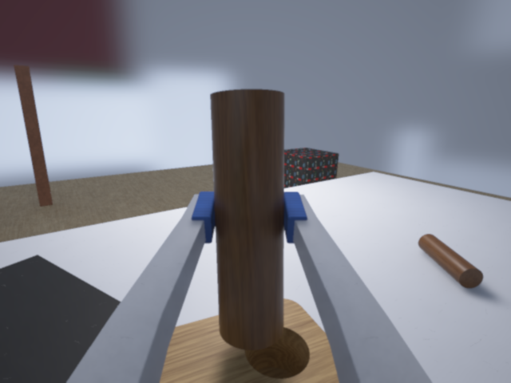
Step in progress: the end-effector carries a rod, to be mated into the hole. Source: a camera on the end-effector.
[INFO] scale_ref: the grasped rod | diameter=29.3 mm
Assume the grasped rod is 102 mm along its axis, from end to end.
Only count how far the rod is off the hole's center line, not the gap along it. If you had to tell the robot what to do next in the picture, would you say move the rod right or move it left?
I'd say move it right.

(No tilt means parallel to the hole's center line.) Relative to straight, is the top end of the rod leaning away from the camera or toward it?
It leans 5.5 degrees away from the camera.

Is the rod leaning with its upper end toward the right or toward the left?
Its upper end is leaning toward the left.

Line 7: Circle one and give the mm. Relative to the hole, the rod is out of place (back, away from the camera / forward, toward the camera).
Back, away from the camera, 1.1 mm

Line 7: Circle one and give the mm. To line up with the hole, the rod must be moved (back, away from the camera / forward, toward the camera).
Forward, toward the camera, 1.1 mm

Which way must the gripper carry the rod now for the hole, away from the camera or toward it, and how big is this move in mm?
Toward the camera, 1.1 mm.
